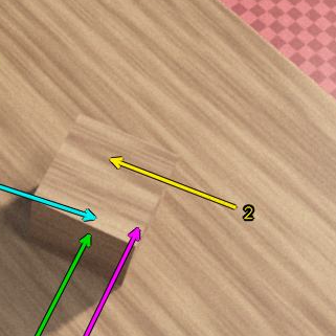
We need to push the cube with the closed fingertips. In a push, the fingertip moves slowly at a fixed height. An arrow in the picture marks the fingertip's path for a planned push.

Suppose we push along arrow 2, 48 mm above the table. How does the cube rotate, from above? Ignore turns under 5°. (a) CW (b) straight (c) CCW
c
